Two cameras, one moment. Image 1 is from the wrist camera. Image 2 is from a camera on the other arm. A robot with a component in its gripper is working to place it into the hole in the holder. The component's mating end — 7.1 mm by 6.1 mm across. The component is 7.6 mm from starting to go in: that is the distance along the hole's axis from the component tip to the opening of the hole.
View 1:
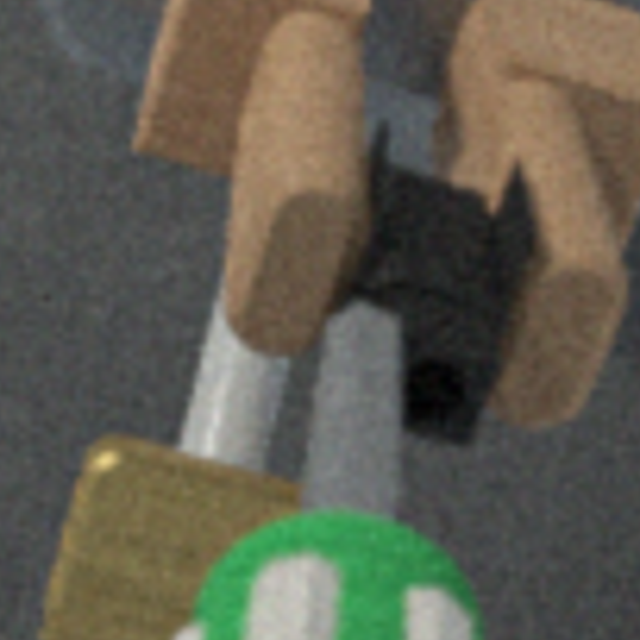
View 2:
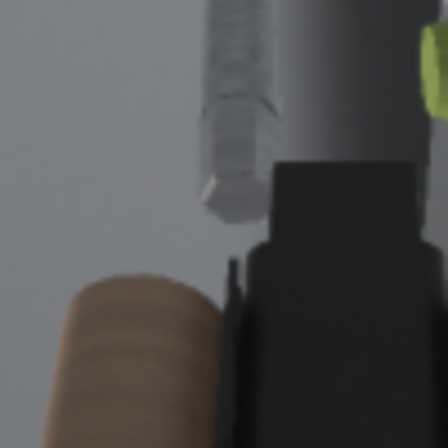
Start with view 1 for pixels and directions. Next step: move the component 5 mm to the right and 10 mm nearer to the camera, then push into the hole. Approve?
Not yet. That move goes the wrong way. Tilt the component's rear end 3° to the right, pivoting on its tip. Turn it 6° anticlockwise, as seen from its rear end. Shift the component 5 mm to the right and 10 mm further from the camera. Then slide it straight in.
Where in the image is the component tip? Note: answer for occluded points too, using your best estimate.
(363, 337)
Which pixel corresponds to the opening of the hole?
(430, 391)
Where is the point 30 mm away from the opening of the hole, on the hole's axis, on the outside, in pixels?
(447, 568)
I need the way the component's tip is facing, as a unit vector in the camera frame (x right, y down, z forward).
[0.07, -0.42, 0.90]
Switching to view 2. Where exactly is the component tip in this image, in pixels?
(239, 201)
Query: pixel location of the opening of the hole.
(345, 204)
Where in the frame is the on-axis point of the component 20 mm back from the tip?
(239, 51)
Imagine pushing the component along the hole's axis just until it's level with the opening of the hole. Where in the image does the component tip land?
(234, 265)
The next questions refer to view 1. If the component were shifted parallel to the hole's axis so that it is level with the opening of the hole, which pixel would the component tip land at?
(362, 299)
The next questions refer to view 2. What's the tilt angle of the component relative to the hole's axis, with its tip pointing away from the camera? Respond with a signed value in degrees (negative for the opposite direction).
+1
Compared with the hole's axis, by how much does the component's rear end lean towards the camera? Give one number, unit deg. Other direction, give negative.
+1
